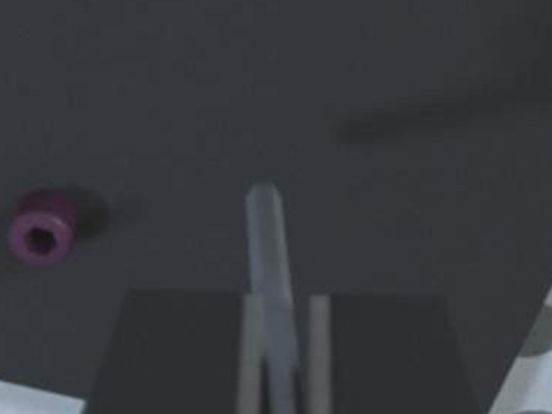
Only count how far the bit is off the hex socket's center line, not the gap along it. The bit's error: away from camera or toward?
Toward the camera.
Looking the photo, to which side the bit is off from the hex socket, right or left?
Right
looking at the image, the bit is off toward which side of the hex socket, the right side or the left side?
the right side
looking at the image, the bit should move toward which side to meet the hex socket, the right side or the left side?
the left side
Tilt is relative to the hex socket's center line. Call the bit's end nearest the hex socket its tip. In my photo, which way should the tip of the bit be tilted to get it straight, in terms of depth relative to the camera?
Toward the camera
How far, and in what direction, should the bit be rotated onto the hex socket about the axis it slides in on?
15 degrees clockwise
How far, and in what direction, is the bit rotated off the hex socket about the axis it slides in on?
15 degrees counterclockwise
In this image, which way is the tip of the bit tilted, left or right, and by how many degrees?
Left, 2 degrees
